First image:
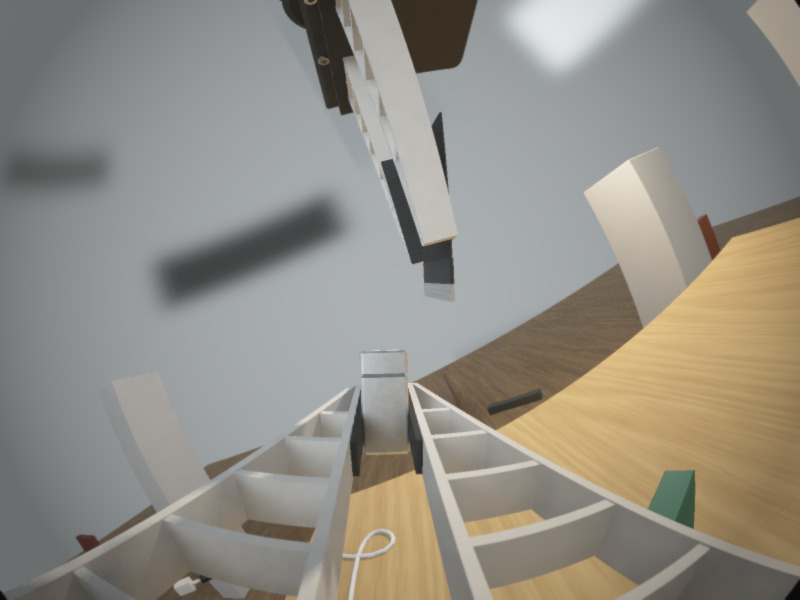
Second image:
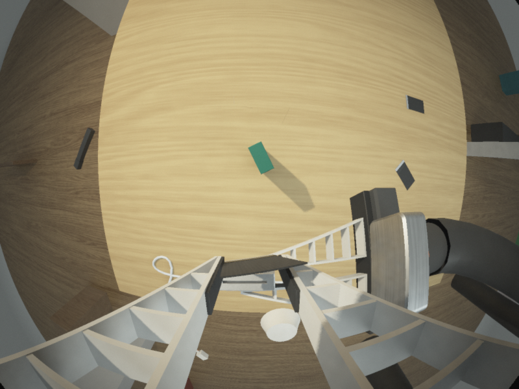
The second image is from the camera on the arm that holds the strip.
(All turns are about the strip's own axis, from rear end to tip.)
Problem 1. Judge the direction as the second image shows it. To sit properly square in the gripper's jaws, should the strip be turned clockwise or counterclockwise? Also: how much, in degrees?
Clockwise, 6°
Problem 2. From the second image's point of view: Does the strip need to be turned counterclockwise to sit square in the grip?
No
